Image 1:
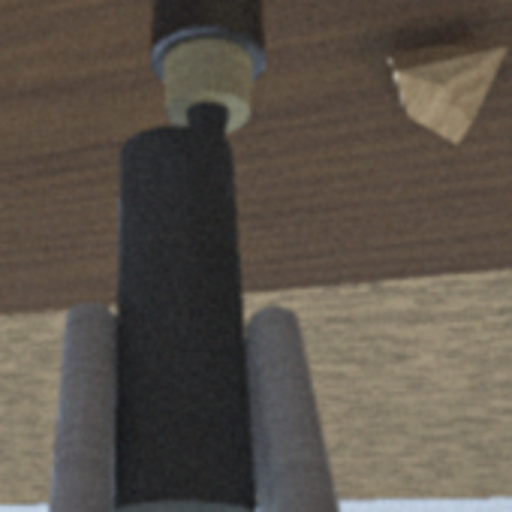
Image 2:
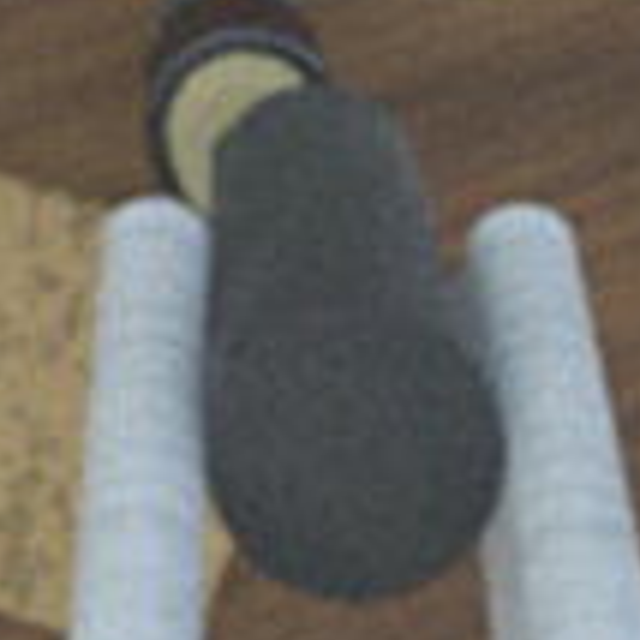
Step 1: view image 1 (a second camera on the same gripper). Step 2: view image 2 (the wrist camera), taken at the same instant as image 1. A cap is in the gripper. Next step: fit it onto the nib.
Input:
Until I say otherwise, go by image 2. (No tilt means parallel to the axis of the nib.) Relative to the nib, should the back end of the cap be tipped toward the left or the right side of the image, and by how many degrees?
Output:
Toward the right side, 2 degrees
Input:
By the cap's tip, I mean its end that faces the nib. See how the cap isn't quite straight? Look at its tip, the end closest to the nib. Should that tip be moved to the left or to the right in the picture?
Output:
Left
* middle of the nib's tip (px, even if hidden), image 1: (208, 147)
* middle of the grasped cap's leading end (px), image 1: (176, 153)
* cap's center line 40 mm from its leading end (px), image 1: (182, 431)
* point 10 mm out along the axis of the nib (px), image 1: (208, 207)
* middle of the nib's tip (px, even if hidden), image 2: (254, 180)
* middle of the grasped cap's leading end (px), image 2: (312, 184)
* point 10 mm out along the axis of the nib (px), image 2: (260, 218)
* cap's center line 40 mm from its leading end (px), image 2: (343, 384)
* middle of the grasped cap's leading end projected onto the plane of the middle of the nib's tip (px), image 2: (311, 179)
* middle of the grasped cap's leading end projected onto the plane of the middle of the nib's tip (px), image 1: (176, 146)
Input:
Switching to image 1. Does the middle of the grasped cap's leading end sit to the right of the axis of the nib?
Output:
no
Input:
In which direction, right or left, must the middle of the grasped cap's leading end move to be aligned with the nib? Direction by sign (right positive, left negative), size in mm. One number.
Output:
5
